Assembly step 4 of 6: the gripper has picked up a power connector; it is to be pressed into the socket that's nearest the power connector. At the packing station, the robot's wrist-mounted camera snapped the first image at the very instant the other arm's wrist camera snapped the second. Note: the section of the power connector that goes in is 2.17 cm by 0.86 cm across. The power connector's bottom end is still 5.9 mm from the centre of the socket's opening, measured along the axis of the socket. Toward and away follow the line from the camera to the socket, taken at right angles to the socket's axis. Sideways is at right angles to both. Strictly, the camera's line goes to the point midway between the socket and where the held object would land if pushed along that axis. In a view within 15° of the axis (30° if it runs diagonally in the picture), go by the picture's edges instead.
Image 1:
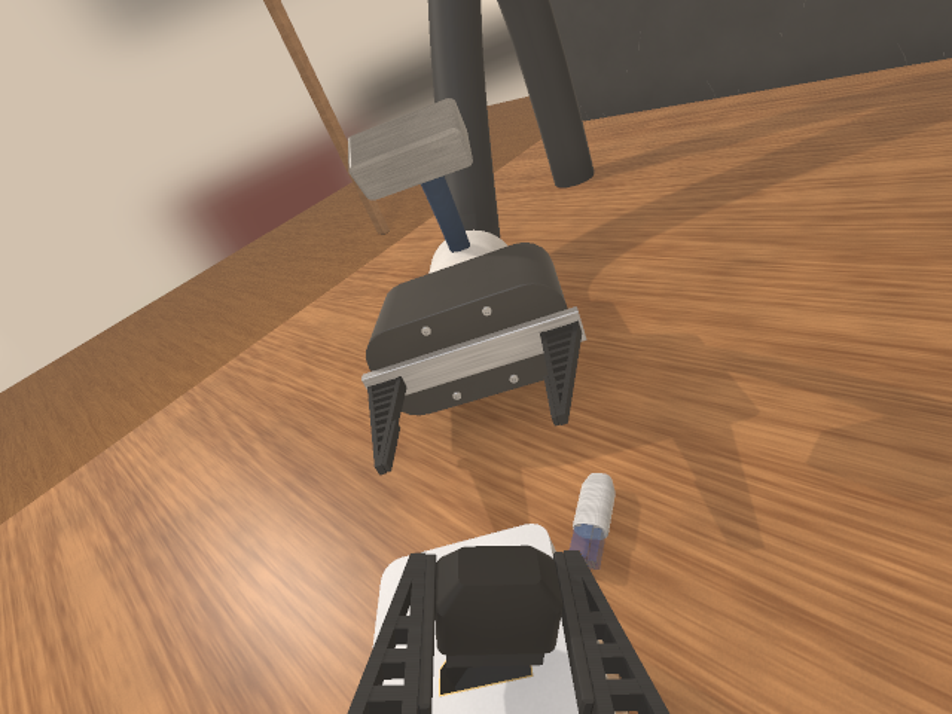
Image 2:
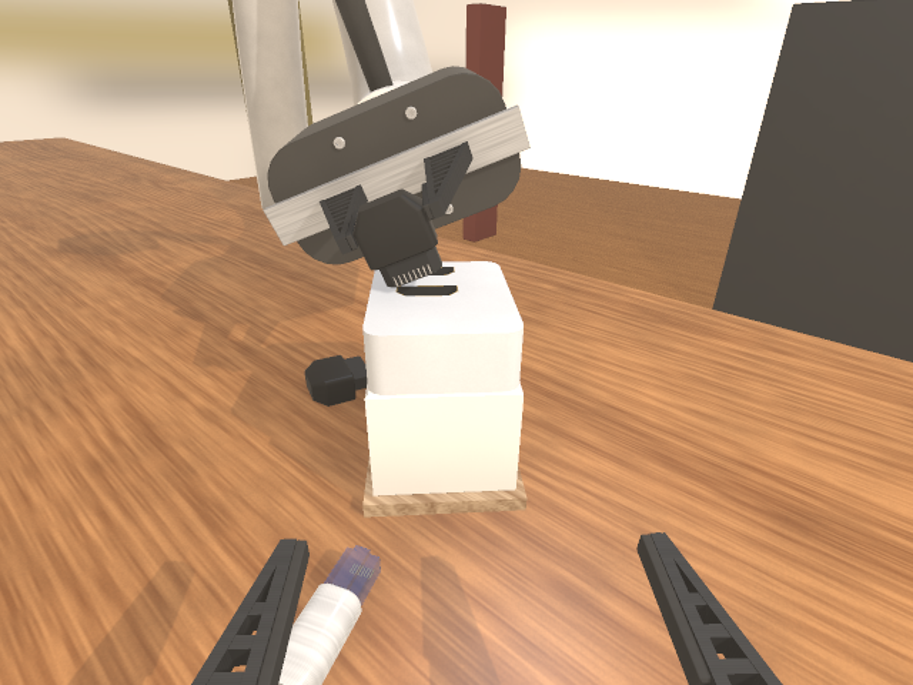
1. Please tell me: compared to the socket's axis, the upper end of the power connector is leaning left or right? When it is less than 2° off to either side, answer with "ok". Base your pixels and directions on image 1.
Right

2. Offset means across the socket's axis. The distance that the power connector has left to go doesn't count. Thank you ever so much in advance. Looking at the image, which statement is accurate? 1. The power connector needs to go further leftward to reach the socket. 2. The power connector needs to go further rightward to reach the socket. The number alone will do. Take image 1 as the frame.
1
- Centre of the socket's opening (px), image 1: [484, 664]
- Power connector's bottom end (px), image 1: [493, 647]
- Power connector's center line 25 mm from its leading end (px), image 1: [497, 579]
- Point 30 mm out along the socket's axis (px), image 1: [436, 597]
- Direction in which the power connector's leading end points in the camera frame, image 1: [-0.02, 0.86, 0.52]
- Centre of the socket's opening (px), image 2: [427, 290]
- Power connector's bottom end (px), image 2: [414, 276]
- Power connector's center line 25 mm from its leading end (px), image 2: [386, 213]
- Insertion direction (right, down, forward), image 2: [-0.01, 0.88, 0.47]
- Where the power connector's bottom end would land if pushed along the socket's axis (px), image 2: [415, 291]
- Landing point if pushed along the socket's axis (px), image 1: [501, 659]
